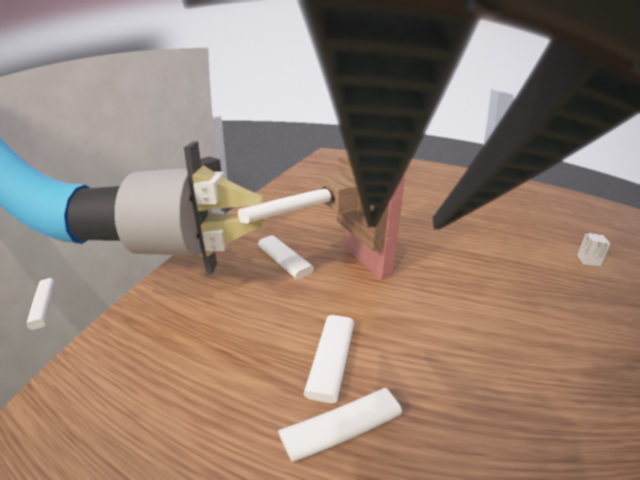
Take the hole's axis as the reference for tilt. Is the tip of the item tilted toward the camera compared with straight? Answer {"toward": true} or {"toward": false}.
{"toward": false}

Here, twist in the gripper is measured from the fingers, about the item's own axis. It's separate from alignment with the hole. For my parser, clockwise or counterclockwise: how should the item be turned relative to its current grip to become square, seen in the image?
clockwise

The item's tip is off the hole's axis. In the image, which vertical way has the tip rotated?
Up

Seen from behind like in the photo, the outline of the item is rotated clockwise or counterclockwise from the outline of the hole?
counterclockwise
